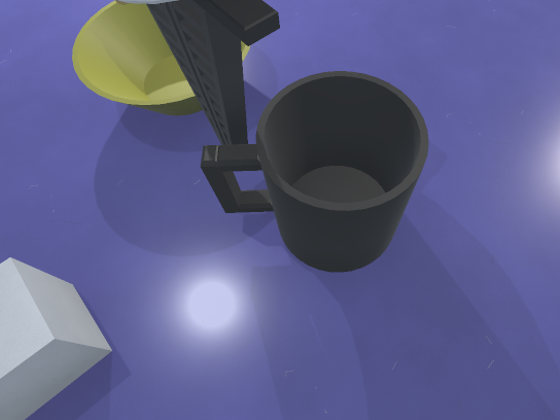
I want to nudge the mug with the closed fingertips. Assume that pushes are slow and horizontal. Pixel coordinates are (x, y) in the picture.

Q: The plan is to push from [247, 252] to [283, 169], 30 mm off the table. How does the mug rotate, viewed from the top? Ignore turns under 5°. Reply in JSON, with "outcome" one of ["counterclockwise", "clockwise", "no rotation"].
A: {"outcome": "clockwise"}
